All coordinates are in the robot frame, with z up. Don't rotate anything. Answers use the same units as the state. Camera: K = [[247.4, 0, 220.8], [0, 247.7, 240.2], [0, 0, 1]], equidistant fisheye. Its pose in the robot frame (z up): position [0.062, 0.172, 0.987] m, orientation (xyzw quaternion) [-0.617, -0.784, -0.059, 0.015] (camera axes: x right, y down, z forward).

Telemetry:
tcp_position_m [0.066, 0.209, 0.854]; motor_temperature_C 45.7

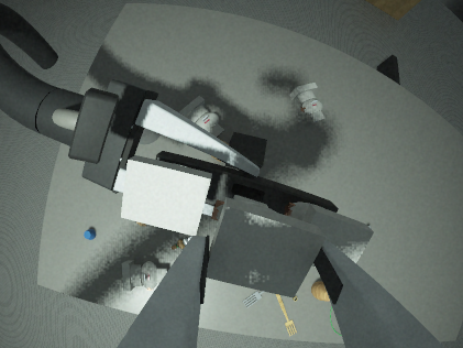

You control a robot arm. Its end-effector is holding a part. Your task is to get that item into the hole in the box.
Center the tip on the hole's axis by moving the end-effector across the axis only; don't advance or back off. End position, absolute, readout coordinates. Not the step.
[0.063, 0.209, 0.855]
